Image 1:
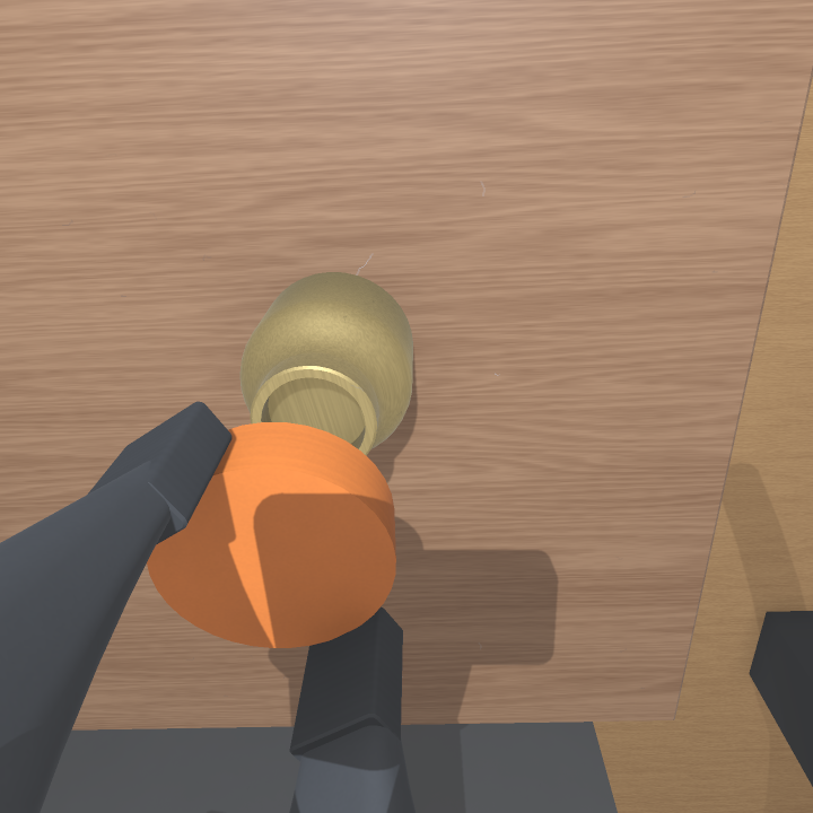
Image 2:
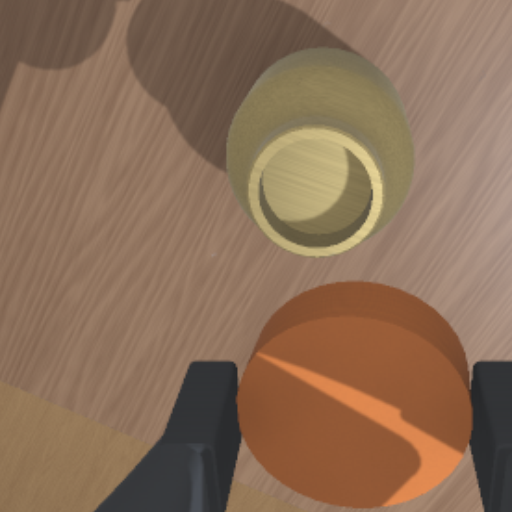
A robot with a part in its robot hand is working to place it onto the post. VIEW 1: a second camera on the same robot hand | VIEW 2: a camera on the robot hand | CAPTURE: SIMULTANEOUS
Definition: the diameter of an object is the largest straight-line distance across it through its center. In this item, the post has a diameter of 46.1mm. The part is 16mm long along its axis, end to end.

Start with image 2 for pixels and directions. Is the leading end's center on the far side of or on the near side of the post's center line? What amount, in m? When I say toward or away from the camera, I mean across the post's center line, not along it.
Far side, 0.016 m
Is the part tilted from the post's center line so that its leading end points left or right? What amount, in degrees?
Right, 5°
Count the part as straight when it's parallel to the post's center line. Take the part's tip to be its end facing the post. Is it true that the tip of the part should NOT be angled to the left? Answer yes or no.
no
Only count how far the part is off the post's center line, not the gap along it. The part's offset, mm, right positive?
15 mm
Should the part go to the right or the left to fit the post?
It should go to the left.
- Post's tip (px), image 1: (313, 425)
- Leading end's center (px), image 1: (283, 515)
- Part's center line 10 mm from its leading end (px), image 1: (277, 545)
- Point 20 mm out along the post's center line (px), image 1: (304, 453)
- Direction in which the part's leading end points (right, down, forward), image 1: [-0.04, -0.52, 0.85]
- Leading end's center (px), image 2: (359, 377)
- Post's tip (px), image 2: (315, 195)
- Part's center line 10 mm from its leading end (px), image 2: (355, 402)
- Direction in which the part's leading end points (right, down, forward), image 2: [0.09, -0.47, 0.88]
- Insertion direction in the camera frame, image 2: [0.00, -0.47, 0.88]
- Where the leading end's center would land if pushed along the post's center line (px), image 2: (358, 242)
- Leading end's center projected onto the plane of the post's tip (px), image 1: (328, 372)
